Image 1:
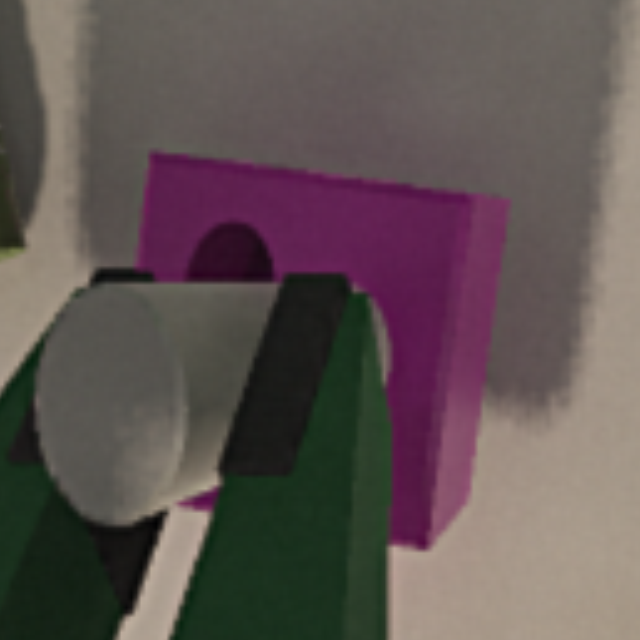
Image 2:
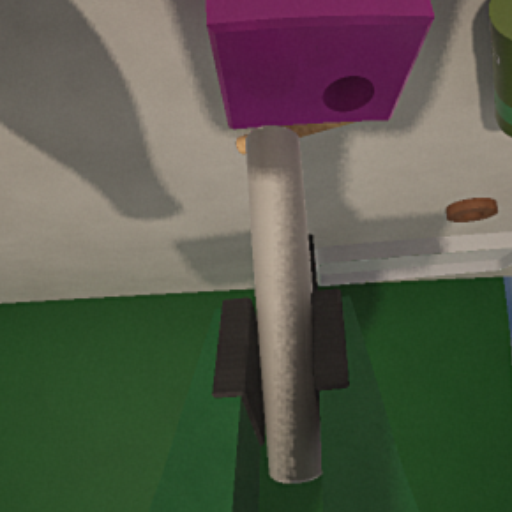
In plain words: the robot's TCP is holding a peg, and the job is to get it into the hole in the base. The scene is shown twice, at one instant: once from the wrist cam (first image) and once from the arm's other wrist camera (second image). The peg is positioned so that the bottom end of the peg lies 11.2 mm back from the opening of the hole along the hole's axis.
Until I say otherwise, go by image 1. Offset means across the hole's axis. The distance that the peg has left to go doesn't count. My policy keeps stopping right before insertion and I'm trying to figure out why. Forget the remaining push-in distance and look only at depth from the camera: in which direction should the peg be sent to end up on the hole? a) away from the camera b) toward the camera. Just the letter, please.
a
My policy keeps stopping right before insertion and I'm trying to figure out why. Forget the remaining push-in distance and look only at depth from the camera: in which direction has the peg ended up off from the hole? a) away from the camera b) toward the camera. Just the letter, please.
b
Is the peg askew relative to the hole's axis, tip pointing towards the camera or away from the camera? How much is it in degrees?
1° away
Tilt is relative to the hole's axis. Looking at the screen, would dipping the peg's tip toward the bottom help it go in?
No
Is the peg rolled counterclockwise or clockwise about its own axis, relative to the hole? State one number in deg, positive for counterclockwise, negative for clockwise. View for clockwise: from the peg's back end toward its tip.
7
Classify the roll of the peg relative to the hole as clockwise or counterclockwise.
Counterclockwise
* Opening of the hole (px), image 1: [229, 290]
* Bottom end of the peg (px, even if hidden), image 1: [341, 355]
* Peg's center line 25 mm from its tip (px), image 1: [275, 369]
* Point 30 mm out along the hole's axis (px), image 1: [129, 307]
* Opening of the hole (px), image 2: [348, 94]
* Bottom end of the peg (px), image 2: [272, 139]
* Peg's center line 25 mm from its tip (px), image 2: [282, 265]
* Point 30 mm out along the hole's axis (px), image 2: [366, 230]
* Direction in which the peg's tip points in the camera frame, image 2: [-0.08, -0.99, 0.08]
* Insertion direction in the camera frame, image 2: [-0.08, -0.99, 0.12]
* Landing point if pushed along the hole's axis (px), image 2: [268, 90]
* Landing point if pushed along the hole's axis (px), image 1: [365, 345]
